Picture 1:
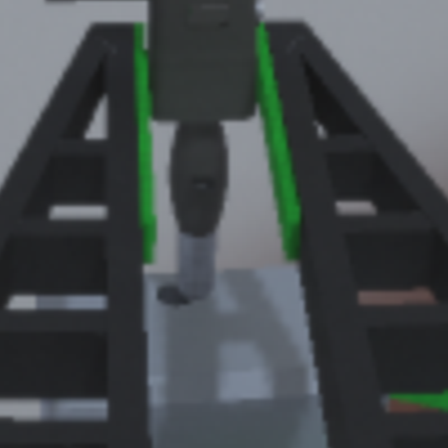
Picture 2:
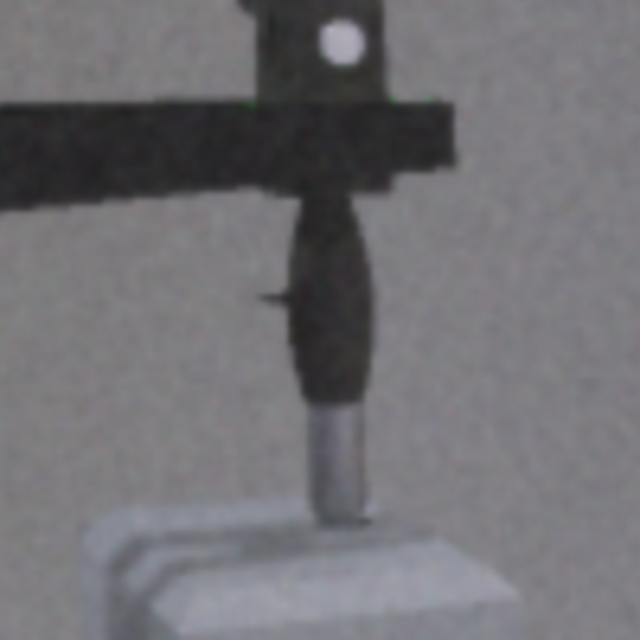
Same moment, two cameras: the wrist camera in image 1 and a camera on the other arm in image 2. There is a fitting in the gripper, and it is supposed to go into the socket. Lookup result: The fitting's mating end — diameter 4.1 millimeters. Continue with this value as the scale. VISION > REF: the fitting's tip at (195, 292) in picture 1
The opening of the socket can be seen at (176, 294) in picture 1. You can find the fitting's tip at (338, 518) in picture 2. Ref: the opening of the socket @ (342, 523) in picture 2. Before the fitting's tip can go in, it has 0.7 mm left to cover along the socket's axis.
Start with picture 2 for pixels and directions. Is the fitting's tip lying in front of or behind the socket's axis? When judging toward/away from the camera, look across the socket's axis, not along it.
In front

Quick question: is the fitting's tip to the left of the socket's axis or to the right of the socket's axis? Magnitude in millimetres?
0 mm

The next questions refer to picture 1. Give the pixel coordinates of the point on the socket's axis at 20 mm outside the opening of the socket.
(179, 130)

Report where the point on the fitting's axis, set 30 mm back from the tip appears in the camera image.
(202, 38)

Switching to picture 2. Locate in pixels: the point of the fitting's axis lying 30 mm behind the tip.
(321, 85)

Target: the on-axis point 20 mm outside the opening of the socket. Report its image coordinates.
(331, 239)

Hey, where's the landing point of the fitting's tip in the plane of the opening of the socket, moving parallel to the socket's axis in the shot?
(338, 528)

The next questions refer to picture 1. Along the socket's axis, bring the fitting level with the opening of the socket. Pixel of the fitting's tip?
(195, 297)
